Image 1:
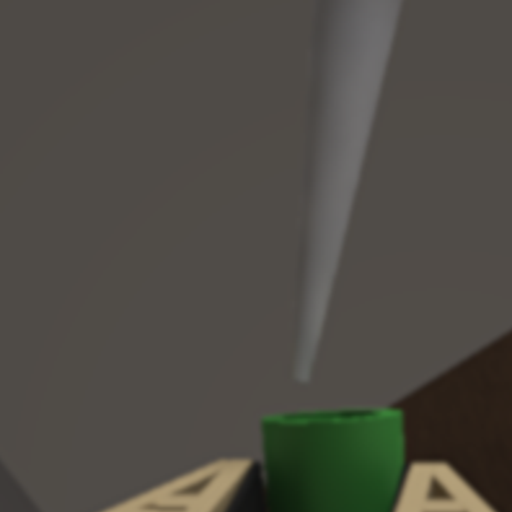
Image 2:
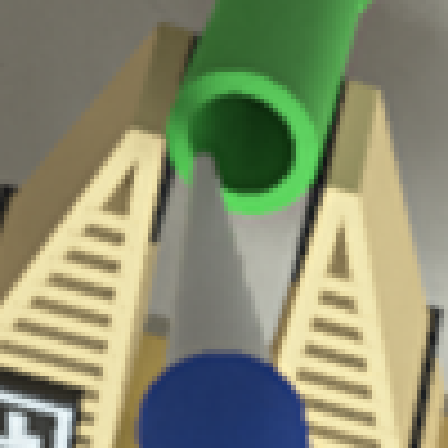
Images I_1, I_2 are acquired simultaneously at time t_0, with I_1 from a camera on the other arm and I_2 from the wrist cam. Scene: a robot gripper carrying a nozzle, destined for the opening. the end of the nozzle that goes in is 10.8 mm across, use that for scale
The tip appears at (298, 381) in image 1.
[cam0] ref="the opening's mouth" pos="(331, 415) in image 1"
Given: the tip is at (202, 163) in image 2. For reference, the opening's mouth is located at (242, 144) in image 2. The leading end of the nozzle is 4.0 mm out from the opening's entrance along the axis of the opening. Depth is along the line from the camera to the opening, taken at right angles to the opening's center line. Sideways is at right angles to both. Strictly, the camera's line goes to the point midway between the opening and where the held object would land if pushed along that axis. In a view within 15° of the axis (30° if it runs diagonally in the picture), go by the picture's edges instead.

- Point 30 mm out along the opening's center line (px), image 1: (315, 138)
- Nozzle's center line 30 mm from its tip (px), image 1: (340, 109)
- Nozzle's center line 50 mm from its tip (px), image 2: (223, 425)
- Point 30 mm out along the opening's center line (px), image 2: (189, 298)
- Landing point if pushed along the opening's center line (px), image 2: (209, 145)
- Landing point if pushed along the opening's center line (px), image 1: (301, 417)

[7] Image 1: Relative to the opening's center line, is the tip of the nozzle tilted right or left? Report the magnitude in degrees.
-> Left, 12°

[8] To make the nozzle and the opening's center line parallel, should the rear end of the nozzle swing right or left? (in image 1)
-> Left

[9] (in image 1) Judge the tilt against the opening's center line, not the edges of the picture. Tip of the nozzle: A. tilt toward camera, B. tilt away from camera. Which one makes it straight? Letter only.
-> B

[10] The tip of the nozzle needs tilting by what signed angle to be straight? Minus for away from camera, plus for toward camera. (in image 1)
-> -4°
